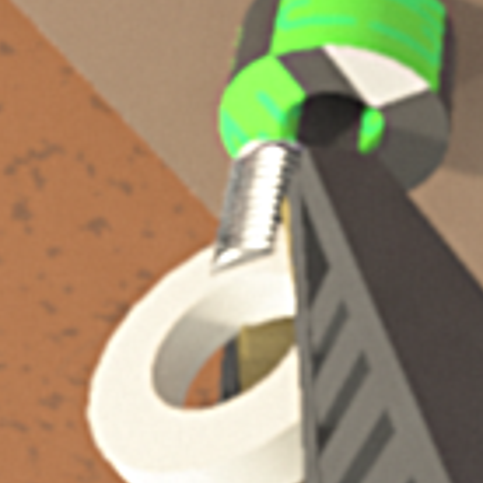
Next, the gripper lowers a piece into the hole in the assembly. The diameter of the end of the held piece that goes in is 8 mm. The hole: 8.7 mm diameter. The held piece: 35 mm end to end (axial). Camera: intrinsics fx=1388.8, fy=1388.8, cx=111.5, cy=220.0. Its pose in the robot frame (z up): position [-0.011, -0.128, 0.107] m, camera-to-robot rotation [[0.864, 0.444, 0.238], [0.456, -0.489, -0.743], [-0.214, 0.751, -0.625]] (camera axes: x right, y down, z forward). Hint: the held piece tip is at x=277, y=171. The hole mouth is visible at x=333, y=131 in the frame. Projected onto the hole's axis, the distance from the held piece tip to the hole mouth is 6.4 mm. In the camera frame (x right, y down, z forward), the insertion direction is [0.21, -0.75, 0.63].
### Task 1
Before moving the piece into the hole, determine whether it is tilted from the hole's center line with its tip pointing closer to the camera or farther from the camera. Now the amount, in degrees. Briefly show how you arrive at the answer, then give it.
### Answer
If it were straight, the piece would be seen about 48° from end-on
It's seen about 40° from end-on
Its tail end leans 48 - 40 = 8° closer to the camera, so its tip points farther from the camera
=> 8 degrees farther
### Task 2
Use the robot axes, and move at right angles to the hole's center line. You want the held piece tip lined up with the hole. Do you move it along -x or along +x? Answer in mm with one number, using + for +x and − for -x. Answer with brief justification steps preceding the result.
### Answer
Move right ≈ 4.3 mm, along [0.89, 0.46, 0.00]
Move farther from the camera ≈ 0.5 mm, along [0.46, -0.89, 0.00]
x: 4.3 × 0.89 + 0.5 × 0.46 = 4.1 mm
=> 4.1
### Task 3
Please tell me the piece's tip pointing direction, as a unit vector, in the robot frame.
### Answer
[0.06, -0.13, -0.99]
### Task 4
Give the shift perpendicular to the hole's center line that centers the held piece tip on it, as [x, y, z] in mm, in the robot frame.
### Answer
[4.0, 1.5, 0.0]
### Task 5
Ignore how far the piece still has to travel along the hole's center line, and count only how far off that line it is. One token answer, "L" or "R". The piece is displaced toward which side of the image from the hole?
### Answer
L
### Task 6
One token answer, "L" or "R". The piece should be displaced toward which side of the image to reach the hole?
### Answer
R
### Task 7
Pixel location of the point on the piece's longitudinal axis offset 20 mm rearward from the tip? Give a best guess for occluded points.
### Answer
x=247, y=335
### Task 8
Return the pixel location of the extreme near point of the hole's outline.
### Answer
x=340, y=97
